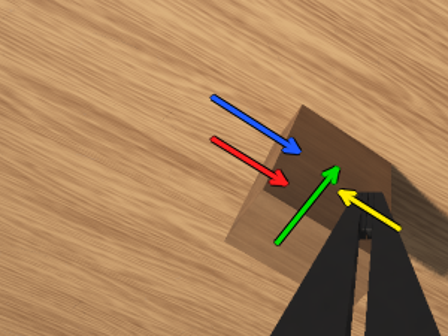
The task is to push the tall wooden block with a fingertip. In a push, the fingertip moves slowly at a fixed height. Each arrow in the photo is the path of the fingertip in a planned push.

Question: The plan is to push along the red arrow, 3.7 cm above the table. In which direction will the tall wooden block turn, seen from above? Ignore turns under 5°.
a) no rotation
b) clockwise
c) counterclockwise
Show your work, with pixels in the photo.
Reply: The push goes from [213, 139] to [285, 183].
In the photo, it goes mostly right.
The center of mass is at [322, 195]. Projected to the push's height, it's at [325, 186].
The push's line passes below the center of mass.
Pushing right, below the center of mass, turns it counterclockwise.
Answer: c
